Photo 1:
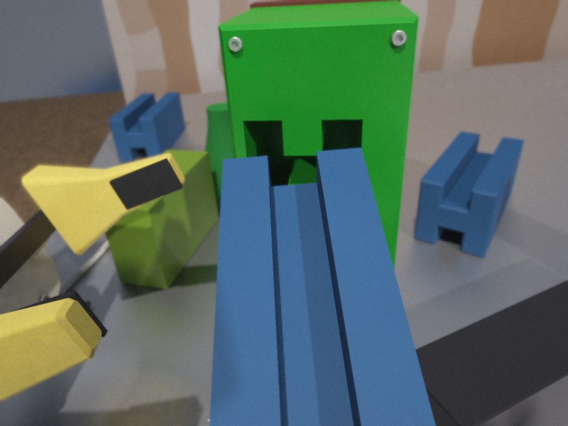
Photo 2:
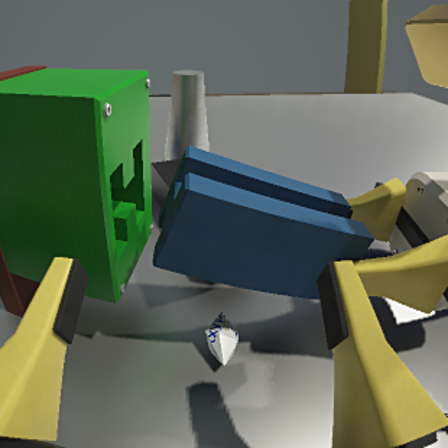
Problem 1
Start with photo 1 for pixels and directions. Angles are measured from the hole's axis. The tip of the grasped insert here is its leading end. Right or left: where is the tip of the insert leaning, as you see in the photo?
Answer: left
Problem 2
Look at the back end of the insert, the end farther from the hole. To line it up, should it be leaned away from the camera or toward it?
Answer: Toward it
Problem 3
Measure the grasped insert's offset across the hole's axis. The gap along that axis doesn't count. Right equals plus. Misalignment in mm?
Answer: -1.5 mm
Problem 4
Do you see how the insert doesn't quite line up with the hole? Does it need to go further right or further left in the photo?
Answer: It needs to go further right.
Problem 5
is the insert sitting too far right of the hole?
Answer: no
